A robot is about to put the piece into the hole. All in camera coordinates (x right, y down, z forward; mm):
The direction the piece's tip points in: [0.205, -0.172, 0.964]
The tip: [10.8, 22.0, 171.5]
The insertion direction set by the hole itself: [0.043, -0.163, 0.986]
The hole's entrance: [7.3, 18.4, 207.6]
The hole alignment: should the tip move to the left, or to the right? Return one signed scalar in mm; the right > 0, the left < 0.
-5.0
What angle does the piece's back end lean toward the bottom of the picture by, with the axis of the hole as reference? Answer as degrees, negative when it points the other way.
1
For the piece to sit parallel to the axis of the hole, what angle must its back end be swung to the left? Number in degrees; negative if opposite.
-9
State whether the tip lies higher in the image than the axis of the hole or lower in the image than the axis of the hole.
Higher
